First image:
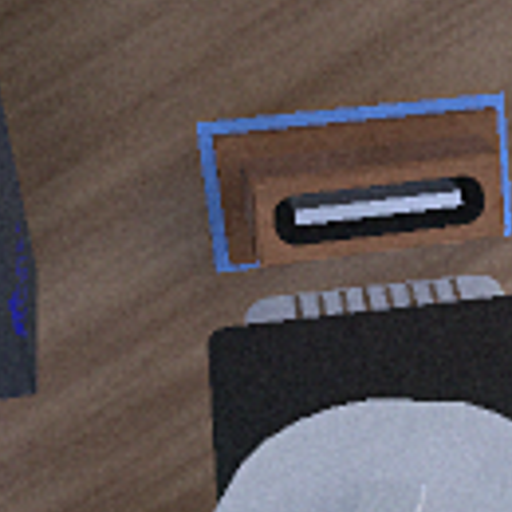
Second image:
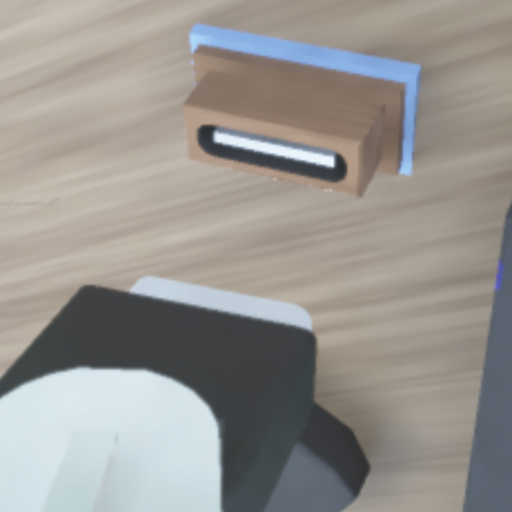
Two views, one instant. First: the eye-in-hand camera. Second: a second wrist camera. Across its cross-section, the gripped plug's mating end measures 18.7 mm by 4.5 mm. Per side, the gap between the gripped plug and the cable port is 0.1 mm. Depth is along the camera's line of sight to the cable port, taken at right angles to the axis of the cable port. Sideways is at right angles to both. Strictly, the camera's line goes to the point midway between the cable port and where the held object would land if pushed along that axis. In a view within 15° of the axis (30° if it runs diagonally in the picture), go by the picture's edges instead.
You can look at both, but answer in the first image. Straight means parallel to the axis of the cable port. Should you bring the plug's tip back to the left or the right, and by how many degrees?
The left, 9°
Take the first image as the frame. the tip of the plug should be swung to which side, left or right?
left
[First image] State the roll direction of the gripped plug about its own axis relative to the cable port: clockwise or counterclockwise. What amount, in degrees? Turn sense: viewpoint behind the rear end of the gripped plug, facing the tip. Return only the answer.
0°
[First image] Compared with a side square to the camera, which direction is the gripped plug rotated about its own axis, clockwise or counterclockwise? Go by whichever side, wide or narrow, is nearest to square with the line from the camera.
Clockwise
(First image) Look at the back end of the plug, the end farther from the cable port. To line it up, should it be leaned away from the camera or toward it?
Toward it
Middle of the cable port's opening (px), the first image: (381, 210)
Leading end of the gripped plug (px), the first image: (376, 309)
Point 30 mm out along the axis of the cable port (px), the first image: (455, 320)
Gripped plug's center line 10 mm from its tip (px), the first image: (394, 386)
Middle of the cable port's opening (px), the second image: (270, 153)
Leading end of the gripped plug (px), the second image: (222, 307)
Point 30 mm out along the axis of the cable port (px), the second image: (158, 328)
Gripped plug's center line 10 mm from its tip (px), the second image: (186, 362)
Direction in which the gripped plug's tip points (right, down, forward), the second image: [0.28, -0.51, 0.81]
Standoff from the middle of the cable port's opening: 25.3 mm
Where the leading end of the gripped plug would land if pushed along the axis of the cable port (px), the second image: (310, 161)
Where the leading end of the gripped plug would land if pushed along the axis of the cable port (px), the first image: (326, 217)
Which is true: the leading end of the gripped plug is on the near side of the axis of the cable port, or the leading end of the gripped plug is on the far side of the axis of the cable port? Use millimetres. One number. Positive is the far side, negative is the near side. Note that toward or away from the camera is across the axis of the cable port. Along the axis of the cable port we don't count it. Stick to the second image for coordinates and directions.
-2.2
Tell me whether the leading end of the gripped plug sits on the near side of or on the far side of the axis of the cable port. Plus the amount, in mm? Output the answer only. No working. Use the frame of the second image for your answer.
Near side, 2.2 mm
